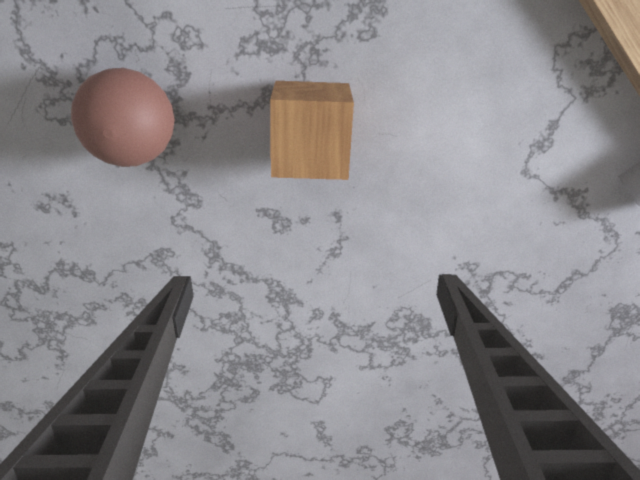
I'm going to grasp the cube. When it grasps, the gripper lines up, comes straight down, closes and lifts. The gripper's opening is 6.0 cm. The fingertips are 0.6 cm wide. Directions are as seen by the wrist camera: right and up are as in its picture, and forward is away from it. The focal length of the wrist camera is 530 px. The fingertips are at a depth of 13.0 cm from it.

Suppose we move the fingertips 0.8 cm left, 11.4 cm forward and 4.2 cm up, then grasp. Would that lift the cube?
No.

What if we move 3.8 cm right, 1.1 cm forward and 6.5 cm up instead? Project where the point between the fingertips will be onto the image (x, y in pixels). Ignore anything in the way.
(460, 38)

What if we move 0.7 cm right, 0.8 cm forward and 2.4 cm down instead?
(342, 374)

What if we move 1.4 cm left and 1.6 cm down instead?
(257, 351)
